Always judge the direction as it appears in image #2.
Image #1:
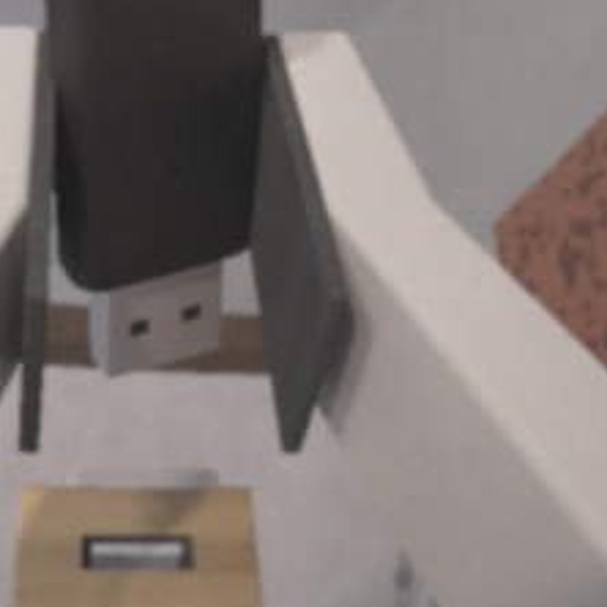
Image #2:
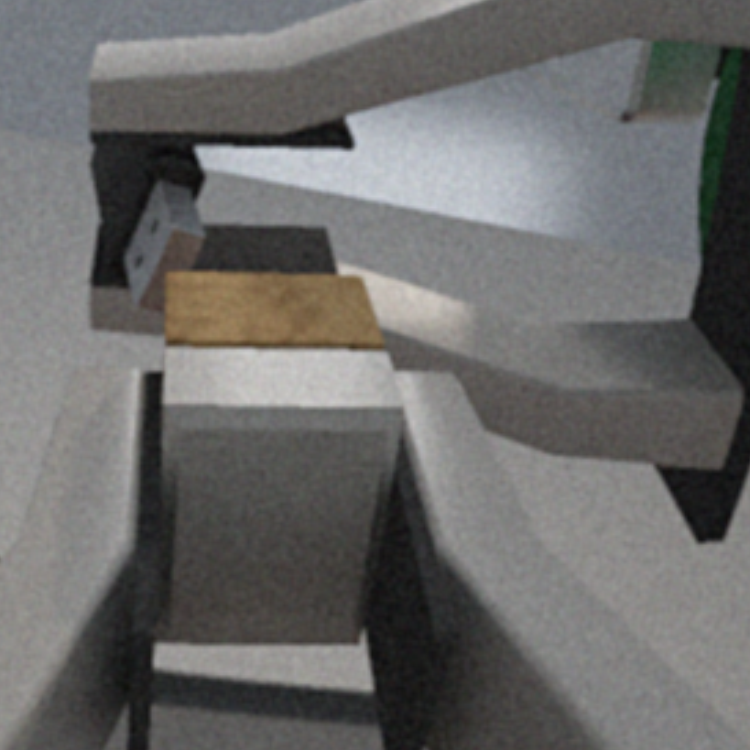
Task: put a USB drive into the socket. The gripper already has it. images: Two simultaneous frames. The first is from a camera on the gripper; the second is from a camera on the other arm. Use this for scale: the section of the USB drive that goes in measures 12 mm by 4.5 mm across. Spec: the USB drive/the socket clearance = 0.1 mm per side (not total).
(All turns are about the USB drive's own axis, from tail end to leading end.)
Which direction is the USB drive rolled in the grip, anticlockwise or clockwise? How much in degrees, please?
20 deg clockwise
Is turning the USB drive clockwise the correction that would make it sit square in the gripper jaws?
no
